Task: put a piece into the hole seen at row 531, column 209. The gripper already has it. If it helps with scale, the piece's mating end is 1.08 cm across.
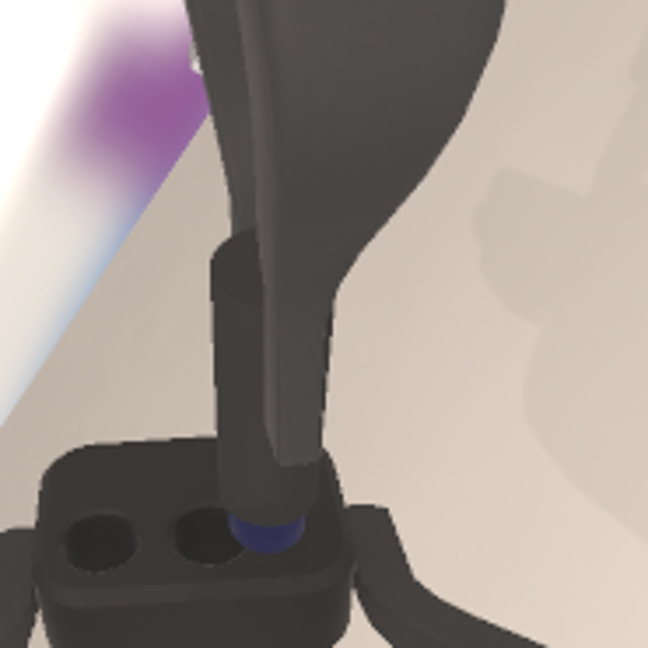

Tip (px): (266, 522)
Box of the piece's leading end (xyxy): [230, 494, 302, 553]
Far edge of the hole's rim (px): (210, 503)
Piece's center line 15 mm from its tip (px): (268, 456)
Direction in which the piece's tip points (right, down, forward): [0.08, 0.66, 0.75]
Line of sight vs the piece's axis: 35°
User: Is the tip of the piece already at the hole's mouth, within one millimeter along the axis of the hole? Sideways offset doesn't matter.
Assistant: Yes
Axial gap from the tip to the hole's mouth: 1.0 mm
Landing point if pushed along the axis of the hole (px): (266, 527)
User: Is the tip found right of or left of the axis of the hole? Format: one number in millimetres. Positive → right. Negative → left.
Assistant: 8.1
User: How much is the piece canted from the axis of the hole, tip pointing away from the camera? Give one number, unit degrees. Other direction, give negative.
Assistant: 9
